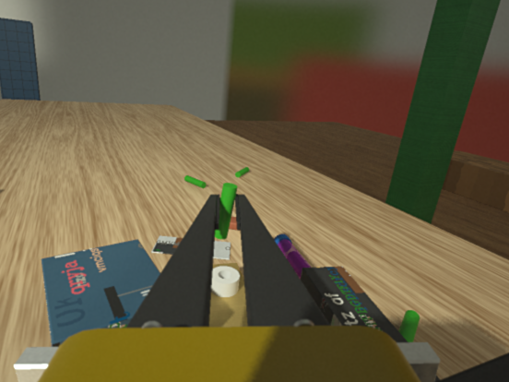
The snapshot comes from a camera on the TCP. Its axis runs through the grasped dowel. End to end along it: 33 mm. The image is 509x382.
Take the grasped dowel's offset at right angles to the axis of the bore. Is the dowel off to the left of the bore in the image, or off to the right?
It's off to the left.

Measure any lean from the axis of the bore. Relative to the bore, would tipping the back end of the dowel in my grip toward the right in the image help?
No

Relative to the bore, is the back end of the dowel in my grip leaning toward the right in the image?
Yes

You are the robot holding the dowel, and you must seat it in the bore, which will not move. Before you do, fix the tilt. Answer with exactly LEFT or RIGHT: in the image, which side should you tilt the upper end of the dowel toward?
LEFT
